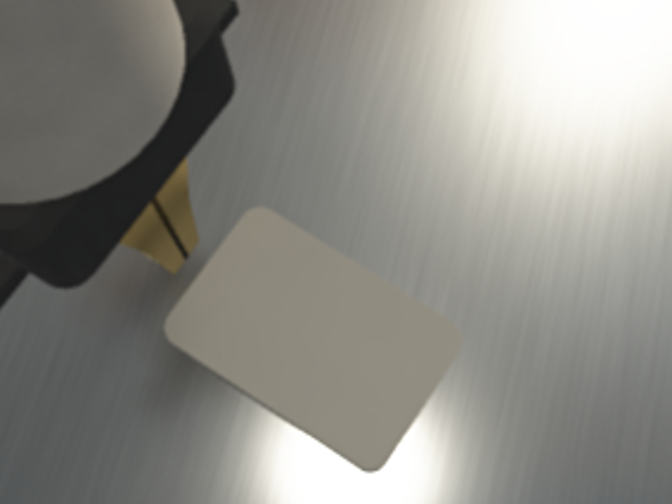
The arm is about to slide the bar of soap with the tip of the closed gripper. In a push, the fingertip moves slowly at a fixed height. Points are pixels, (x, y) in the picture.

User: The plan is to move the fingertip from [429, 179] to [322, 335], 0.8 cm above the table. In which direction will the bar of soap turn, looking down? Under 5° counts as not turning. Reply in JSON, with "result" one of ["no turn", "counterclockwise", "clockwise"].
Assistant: {"result": "no turn"}
